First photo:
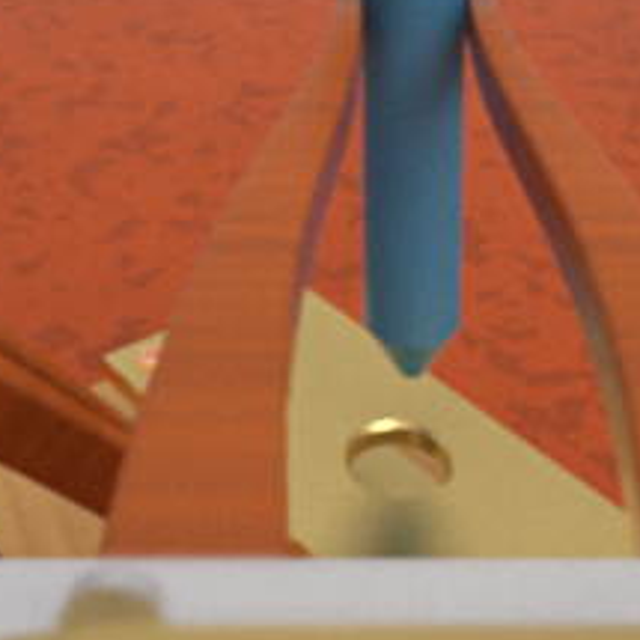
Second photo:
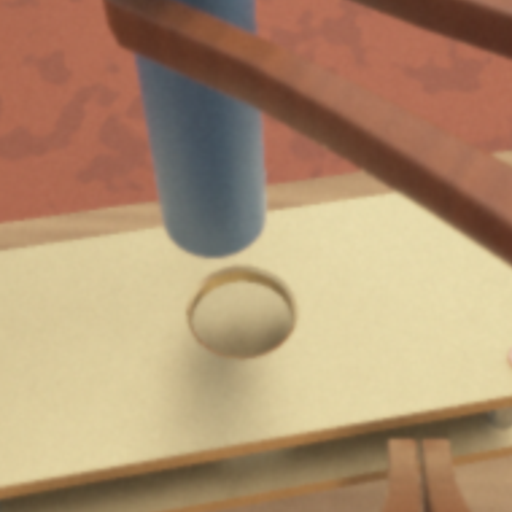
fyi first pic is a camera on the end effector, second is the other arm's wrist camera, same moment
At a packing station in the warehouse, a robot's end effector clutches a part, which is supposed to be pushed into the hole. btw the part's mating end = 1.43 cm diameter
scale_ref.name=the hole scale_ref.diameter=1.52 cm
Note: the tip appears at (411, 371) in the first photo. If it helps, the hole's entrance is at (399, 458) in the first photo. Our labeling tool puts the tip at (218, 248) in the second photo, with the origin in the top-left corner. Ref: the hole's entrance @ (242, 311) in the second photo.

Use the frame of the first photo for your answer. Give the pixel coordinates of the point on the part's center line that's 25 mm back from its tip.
(412, 214)
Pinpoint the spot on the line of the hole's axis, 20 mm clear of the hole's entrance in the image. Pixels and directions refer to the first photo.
(406, 335)
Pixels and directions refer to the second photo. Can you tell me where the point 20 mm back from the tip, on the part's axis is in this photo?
(209, 164)
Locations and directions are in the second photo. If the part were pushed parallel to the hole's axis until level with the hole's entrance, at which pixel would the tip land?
(220, 291)
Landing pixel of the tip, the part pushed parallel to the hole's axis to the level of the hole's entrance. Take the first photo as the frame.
(407, 437)
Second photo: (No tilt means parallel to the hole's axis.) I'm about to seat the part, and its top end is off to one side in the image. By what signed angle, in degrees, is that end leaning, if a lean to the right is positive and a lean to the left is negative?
-2°
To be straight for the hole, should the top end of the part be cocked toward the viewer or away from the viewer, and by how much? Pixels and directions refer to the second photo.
Away from the viewer, 2°
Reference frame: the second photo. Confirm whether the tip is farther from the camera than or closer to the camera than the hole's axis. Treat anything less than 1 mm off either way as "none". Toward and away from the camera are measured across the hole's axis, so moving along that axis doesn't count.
farther
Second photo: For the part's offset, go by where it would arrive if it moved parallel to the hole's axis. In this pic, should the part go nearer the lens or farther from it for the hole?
Nearer
